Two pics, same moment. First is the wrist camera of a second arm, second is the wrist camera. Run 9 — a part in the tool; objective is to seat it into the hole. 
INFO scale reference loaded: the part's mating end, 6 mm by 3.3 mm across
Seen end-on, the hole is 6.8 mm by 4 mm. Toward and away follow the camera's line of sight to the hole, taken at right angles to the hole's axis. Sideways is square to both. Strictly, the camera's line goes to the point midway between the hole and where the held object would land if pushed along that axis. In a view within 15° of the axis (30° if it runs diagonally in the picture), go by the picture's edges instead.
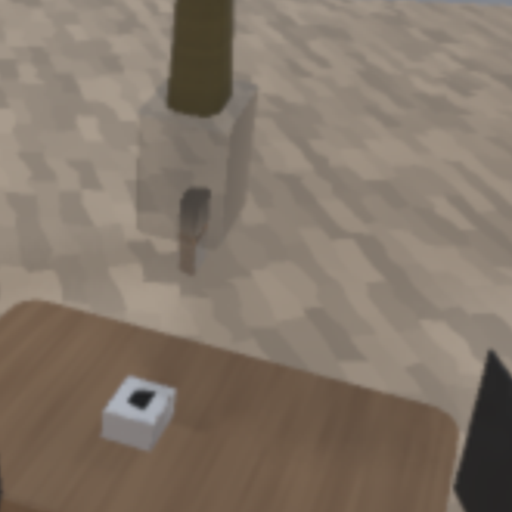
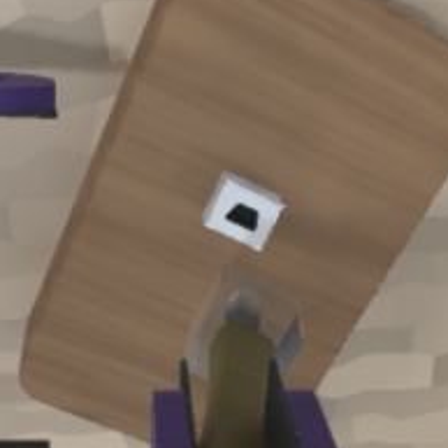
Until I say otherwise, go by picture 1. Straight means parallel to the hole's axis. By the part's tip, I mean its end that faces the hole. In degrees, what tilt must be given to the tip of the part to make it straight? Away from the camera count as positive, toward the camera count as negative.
-9°
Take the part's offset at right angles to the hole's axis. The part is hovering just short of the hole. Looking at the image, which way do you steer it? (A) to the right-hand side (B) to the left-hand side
B
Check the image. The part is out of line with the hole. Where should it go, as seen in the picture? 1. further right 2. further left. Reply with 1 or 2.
2
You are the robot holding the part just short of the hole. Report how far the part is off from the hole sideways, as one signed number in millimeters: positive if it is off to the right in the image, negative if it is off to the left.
+5.7 mm
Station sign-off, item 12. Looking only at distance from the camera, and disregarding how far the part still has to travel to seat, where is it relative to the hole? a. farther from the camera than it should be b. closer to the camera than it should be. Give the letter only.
b
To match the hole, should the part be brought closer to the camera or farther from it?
Farther
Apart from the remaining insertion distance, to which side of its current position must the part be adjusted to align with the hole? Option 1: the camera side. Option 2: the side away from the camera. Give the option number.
2
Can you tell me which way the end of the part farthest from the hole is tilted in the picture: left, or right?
Left
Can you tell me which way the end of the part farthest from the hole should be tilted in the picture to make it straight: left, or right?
Right
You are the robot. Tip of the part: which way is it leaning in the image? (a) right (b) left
a
